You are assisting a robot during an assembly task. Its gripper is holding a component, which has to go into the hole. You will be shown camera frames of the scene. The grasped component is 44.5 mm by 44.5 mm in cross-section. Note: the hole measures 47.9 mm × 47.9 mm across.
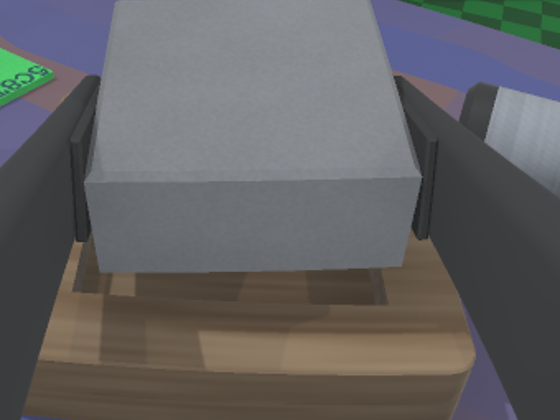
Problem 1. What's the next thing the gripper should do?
Swing the component's back end 3 degrees to the right and 9 degrees away from the viewer, pivoting on its leading end. Shift the component 0.002 m to the left. Then push it straight in.
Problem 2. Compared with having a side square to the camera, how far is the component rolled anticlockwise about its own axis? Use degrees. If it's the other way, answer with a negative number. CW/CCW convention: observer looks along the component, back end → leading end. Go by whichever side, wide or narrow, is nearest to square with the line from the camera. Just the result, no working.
3
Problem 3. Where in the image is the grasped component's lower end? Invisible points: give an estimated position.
x=246, y=171
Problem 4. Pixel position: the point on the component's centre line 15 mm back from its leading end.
x=247, y=100
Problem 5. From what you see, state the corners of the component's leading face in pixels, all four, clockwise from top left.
x=129, y=93, x=355, y=90, x=392, y=266, x=107, y=271
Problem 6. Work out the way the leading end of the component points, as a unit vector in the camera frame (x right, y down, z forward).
[0.02, 0.78, 0.62]
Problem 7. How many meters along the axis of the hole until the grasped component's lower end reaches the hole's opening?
0.008 m
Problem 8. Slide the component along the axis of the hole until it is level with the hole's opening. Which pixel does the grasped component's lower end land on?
x=243, y=207
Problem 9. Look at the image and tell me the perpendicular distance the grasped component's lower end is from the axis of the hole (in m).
0.002
